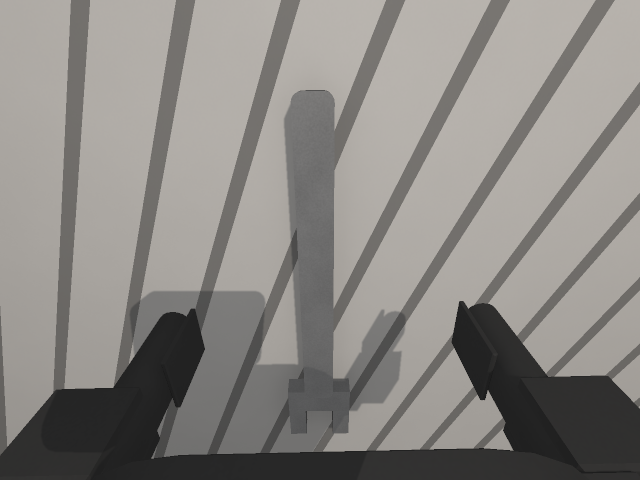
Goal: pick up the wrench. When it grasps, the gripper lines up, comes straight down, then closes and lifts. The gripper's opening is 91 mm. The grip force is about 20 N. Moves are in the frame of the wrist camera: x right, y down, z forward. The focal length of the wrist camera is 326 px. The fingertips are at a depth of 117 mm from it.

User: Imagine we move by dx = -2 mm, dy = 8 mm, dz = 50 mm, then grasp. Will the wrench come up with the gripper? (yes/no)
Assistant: yes

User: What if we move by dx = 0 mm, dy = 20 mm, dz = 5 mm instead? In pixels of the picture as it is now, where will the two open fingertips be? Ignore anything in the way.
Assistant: (205, 379) and (449, 373)

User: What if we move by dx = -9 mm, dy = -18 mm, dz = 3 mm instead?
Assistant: (178, 278) and (425, 270)
